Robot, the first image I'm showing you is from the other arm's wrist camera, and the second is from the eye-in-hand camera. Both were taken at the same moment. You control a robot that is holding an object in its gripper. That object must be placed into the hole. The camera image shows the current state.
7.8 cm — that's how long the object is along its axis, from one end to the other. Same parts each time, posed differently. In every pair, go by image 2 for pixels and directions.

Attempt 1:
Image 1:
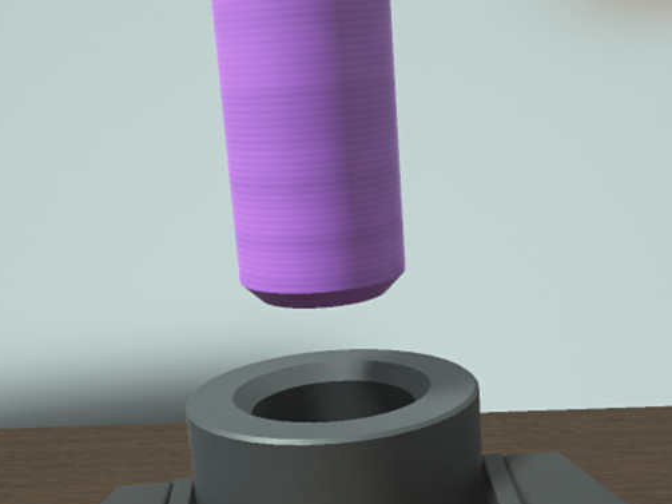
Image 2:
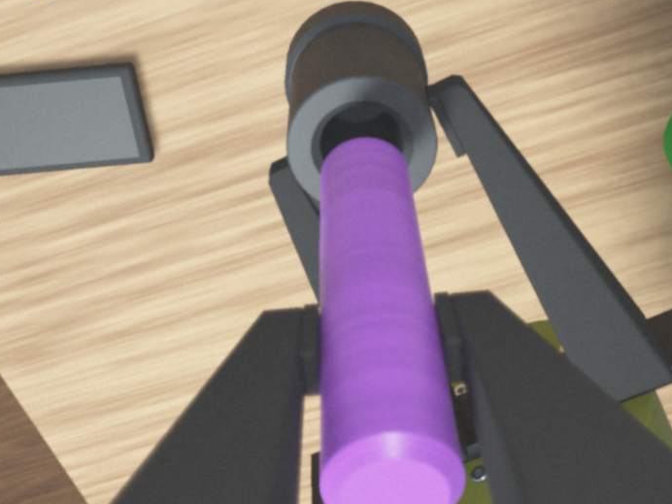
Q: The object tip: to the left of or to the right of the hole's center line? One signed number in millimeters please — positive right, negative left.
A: 0.0

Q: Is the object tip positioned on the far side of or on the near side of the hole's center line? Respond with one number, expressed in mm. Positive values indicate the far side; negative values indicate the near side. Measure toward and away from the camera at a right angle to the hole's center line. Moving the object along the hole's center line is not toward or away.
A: 0.0

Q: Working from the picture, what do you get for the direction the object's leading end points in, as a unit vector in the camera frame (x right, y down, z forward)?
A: [-0.06, -0.55, 0.83]

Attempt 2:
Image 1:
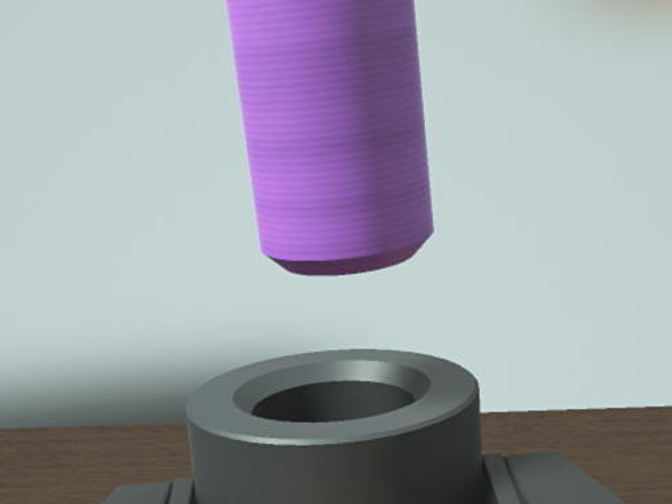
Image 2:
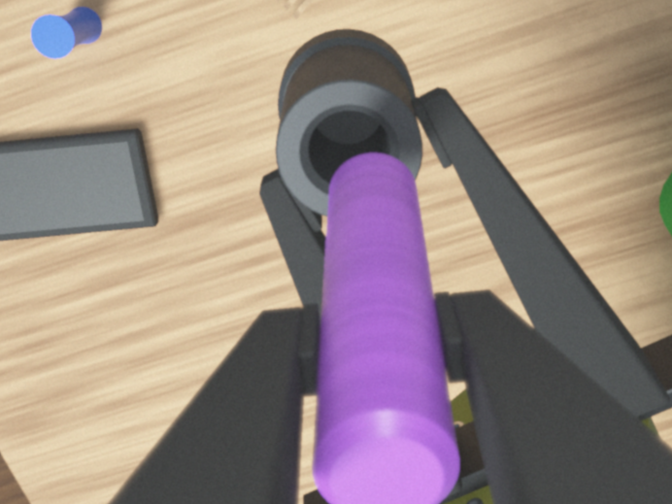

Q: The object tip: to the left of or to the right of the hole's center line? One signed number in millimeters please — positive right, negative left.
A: 4.1

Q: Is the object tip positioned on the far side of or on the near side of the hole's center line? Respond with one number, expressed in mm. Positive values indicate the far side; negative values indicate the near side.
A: 2.7

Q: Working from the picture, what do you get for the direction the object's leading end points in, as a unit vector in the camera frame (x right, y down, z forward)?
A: [-0.03, -0.48, 0.87]

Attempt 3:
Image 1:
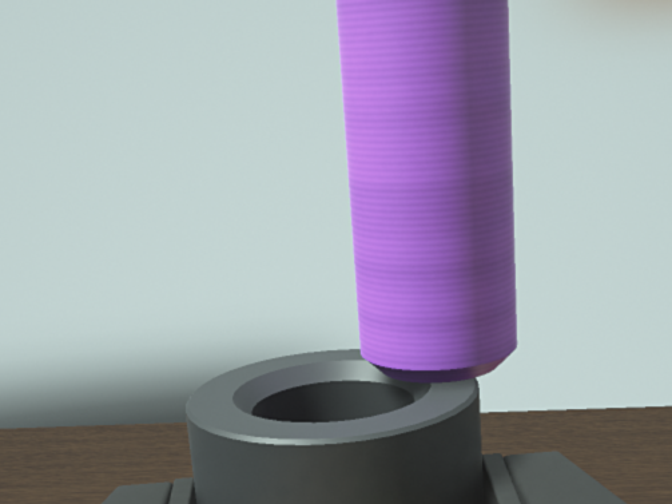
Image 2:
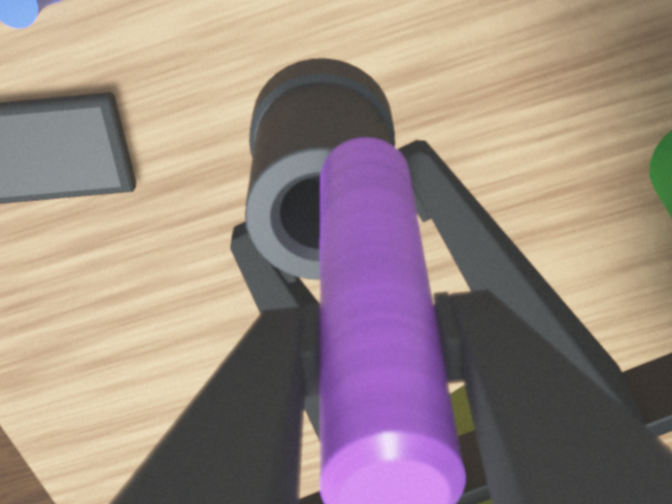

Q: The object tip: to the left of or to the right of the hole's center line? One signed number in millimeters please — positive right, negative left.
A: 8.5

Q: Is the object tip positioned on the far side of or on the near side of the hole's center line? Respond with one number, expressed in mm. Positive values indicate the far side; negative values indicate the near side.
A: -9.8

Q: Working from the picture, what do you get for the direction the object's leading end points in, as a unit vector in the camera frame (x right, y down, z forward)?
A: [-0.06, -0.55, 0.83]

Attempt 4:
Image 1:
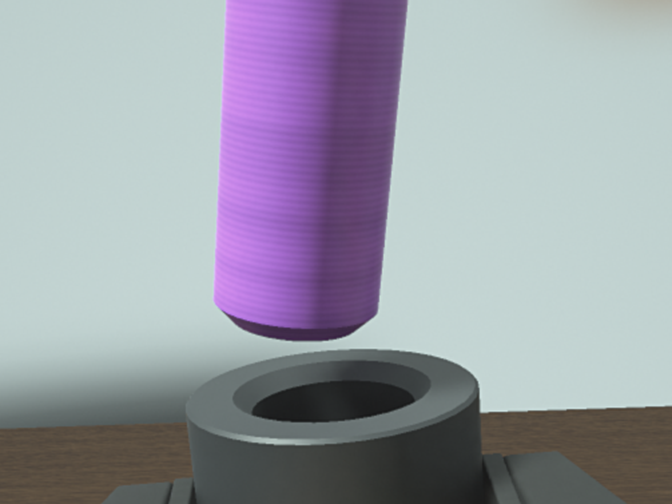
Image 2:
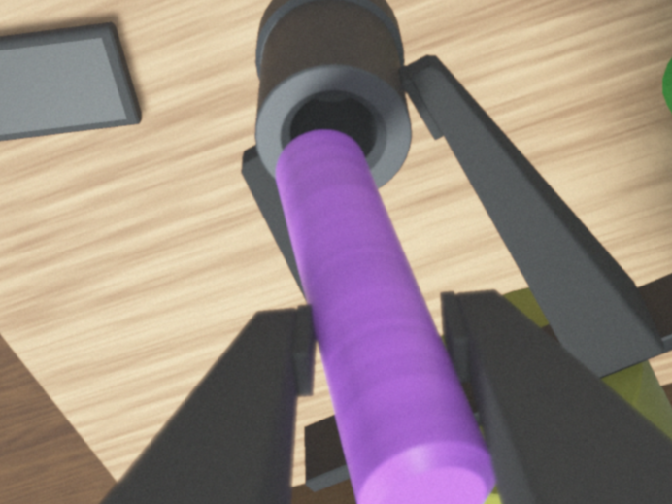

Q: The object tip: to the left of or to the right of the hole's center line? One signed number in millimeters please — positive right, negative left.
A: -3.0

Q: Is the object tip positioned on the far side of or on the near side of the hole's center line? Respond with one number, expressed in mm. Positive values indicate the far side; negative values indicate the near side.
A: 1.3

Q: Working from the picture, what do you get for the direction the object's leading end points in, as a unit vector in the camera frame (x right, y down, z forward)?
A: [-0.23, -0.59, 0.78]

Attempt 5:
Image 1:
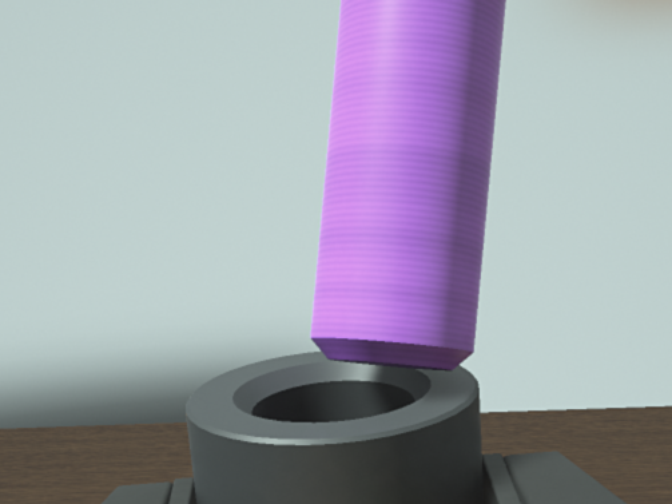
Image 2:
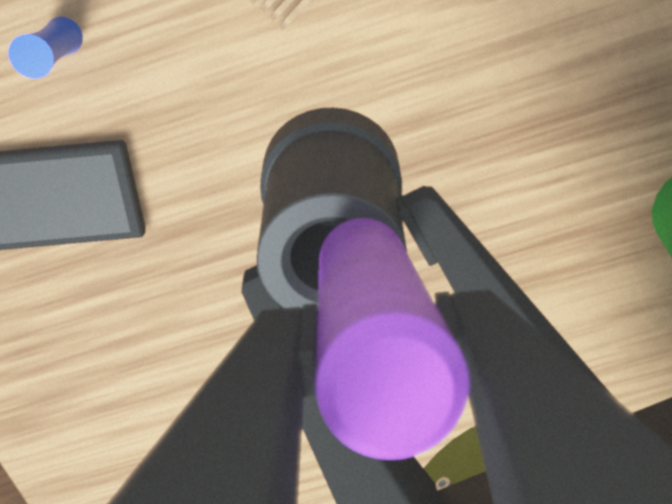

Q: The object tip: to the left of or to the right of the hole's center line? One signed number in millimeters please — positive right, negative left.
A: 6.0

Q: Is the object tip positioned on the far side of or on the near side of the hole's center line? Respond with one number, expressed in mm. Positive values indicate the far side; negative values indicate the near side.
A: -1.9

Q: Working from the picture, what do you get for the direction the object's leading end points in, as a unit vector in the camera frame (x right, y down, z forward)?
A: [-0.07, -0.18, 0.98]

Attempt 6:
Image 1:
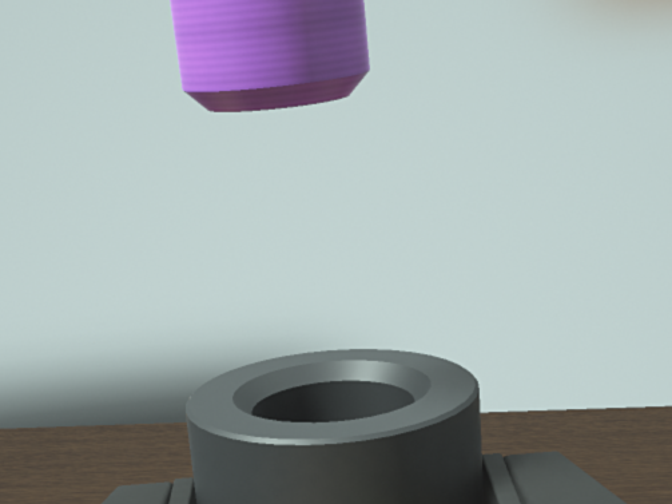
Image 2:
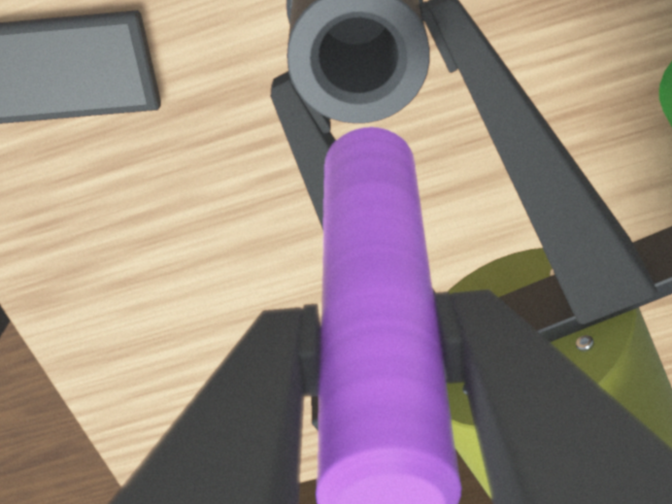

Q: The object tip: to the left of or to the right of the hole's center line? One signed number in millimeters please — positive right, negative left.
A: 0.5

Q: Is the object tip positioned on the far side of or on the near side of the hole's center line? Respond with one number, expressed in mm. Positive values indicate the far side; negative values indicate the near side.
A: 8.2

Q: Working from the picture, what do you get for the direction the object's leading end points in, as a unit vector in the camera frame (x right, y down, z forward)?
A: [-0.04, -0.60, 0.80]
